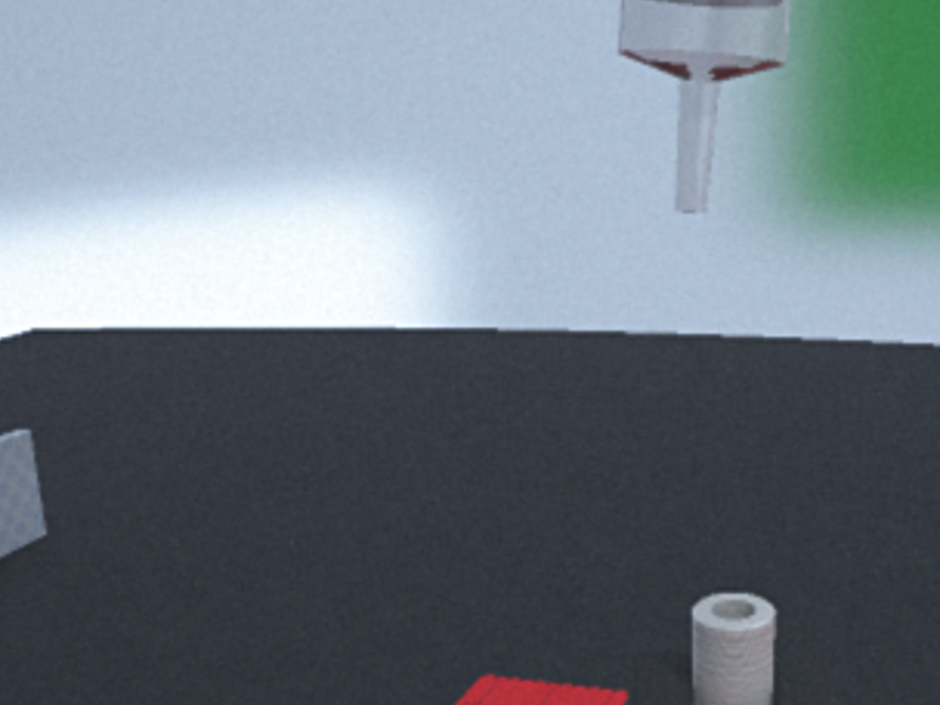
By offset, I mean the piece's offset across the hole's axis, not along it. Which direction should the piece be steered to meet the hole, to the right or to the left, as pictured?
It should be steered to the right.
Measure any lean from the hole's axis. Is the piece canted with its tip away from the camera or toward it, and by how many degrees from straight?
Tip toward the camera, 6°
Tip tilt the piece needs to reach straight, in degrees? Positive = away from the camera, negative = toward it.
+6°
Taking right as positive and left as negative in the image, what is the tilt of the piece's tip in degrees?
-5°
